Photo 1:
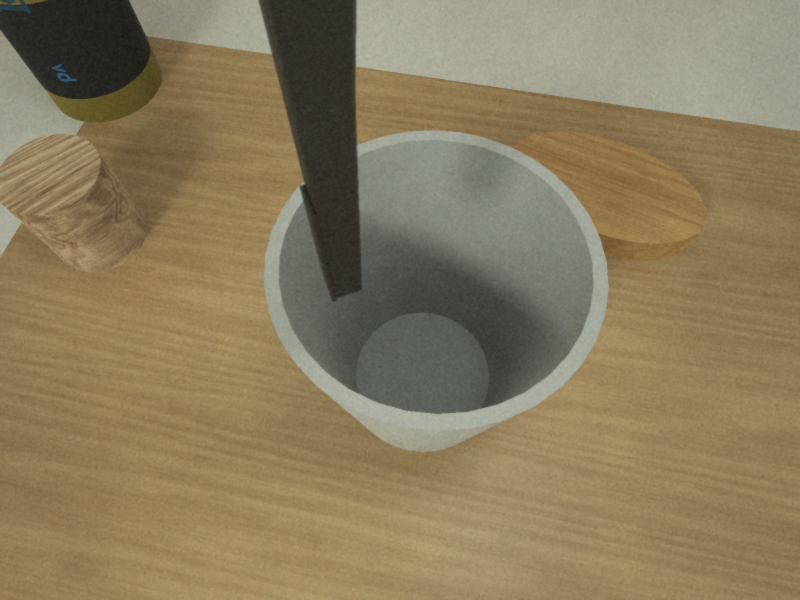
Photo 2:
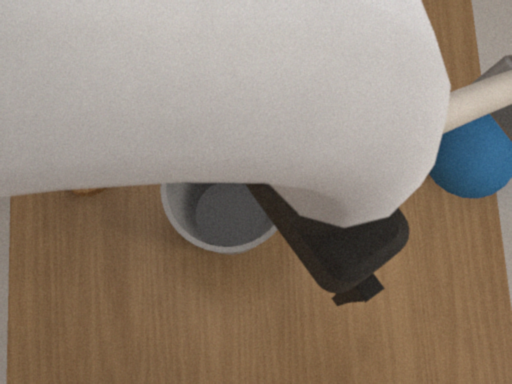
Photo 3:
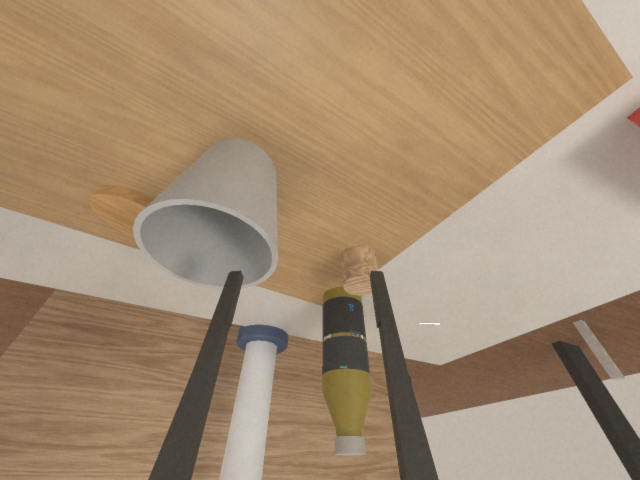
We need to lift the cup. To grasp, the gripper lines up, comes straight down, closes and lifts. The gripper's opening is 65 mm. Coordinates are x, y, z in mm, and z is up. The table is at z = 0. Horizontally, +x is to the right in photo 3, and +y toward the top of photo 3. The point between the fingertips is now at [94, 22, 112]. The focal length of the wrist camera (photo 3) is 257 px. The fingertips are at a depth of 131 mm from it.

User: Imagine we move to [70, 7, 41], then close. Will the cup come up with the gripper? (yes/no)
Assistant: yes

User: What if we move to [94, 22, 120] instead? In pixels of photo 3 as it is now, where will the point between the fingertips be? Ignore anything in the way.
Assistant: [305, 287]

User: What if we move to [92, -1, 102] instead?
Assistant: [304, 282]

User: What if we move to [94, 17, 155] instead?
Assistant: [301, 366]

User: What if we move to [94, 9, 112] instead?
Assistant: [307, 287]

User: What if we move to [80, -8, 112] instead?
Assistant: [283, 303]

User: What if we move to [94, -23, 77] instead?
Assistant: [310, 269]

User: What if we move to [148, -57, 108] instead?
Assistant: [382, 332]

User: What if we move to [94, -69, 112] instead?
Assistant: [310, 342]
